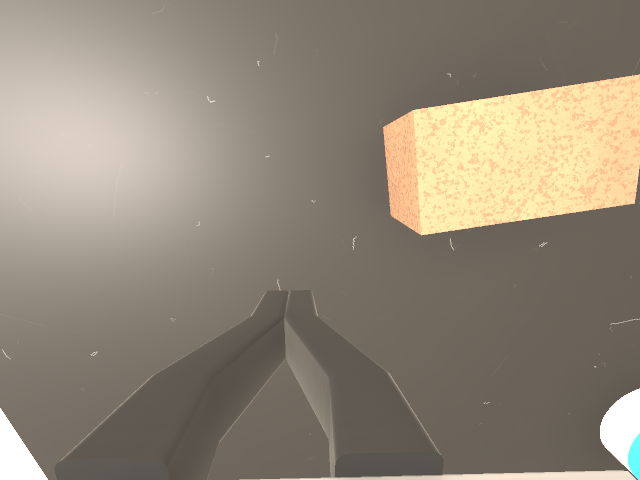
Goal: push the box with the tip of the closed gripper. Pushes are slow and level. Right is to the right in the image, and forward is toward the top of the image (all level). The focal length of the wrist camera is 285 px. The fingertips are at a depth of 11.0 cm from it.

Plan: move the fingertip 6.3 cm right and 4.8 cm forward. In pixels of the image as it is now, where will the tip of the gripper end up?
[468, 183]

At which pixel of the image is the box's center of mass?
[492, 160]

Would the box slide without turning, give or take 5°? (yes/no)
yes

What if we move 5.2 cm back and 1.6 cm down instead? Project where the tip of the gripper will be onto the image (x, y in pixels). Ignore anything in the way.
[295, 391]
